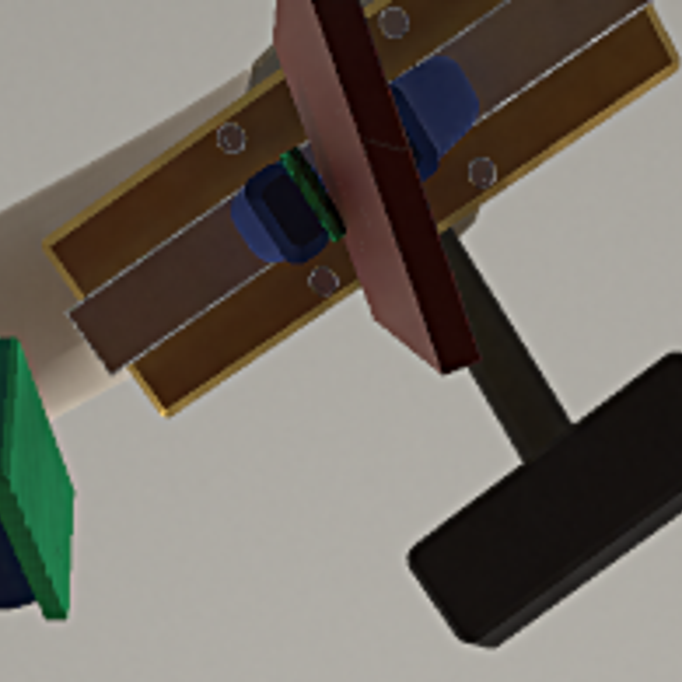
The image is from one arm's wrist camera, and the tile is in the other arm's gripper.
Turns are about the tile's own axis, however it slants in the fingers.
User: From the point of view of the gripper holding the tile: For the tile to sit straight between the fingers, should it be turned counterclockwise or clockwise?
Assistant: Clockwise

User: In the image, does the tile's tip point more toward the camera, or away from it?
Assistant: Toward
